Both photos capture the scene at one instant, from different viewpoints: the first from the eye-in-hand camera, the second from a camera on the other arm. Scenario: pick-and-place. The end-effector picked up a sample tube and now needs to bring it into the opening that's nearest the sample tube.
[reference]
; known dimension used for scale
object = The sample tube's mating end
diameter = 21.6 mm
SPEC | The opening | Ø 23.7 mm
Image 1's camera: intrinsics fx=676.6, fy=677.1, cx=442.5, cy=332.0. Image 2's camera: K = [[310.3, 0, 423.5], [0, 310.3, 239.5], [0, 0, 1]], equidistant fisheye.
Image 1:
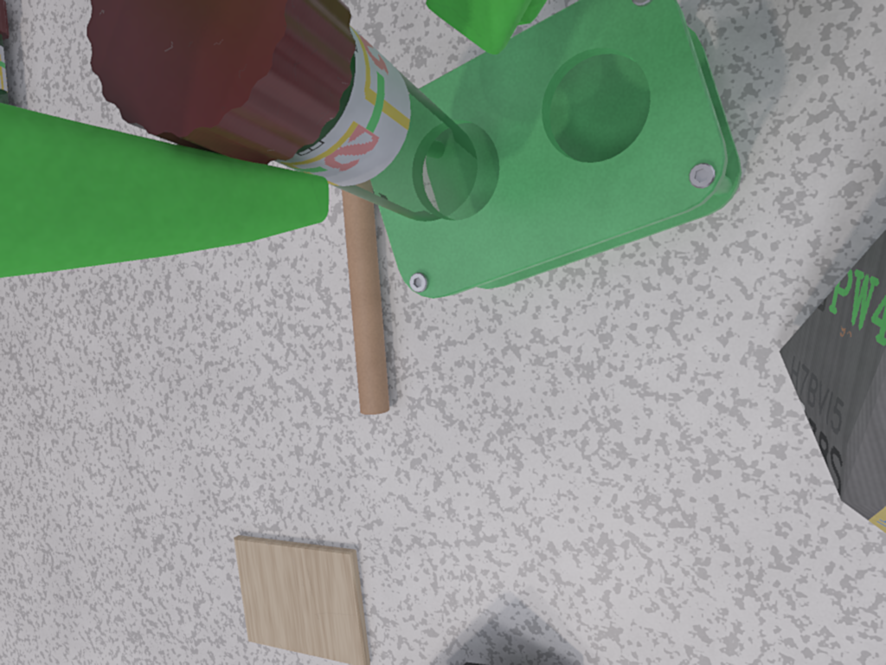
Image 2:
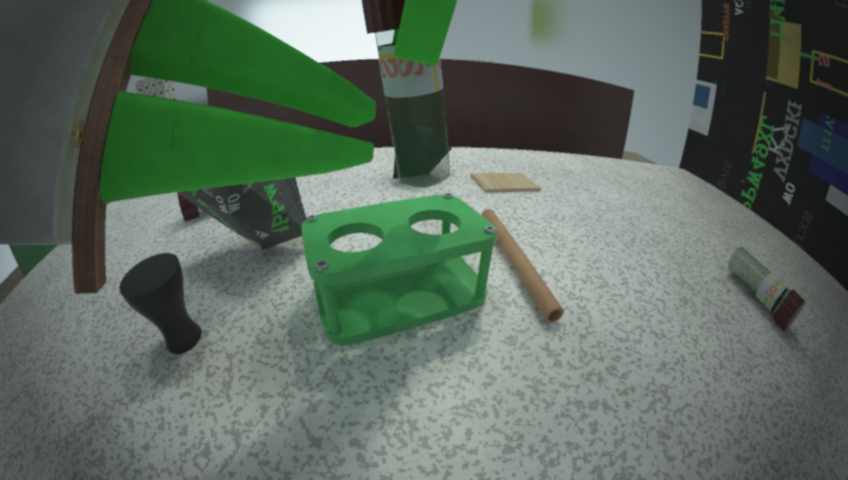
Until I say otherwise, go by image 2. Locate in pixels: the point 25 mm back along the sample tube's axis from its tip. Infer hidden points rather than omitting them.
(417, 119)
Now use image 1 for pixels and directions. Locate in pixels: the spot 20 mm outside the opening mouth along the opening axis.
(411, 163)
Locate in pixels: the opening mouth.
(454, 170)
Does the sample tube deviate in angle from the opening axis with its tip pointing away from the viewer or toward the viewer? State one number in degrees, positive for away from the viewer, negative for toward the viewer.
6.5
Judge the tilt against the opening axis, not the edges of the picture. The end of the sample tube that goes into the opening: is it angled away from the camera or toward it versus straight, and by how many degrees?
Away from the camera, 6.5°
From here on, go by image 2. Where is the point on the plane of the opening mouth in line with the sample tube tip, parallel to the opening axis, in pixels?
(423, 219)
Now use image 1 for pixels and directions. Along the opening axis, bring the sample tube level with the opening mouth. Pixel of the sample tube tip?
(472, 178)
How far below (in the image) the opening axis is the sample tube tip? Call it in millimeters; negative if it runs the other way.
1.0
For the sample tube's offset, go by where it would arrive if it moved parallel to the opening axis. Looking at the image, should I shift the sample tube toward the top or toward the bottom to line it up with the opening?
Shift it toward the top of the image.
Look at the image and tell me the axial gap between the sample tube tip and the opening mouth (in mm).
20.8
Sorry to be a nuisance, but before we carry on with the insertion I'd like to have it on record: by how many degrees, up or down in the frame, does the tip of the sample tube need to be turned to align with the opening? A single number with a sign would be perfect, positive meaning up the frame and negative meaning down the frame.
+9.5°
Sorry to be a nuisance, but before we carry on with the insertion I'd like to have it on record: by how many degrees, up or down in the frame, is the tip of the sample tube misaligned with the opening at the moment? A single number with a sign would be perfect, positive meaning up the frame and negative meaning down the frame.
-9.5°
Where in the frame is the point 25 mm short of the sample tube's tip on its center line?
(379, 138)
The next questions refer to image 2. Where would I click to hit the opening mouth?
(434, 221)
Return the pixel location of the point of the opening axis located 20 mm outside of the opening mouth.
(436, 178)
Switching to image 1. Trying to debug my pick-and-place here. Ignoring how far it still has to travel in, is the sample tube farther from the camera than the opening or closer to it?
Closer
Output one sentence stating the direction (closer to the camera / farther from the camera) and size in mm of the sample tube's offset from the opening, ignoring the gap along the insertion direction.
The sample tube is 5.2 mm closer to the camera.
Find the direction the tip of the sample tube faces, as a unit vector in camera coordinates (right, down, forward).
[0.34, 0.01, 0.94]
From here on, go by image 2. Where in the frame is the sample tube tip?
(424, 175)
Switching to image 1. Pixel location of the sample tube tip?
(429, 171)
